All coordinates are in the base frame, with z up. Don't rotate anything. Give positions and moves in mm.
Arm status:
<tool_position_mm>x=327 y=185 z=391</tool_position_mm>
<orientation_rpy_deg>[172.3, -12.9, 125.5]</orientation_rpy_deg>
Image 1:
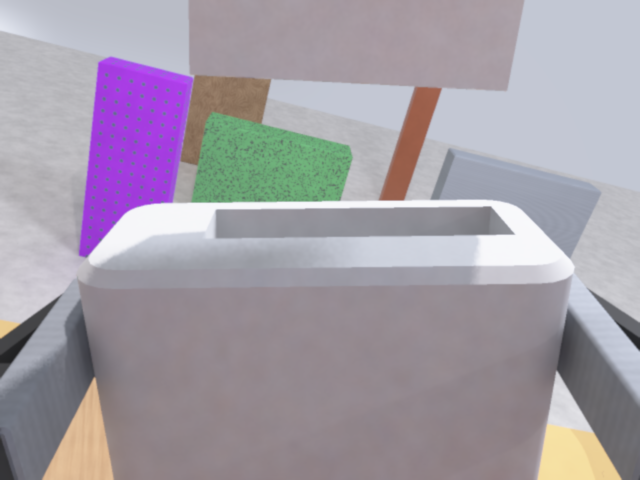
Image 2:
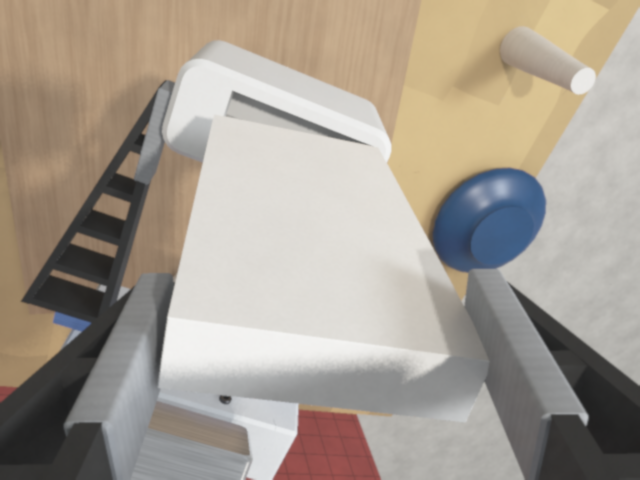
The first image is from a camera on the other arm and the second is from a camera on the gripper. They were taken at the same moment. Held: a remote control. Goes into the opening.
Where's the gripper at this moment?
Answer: x=327 y=185 z=391
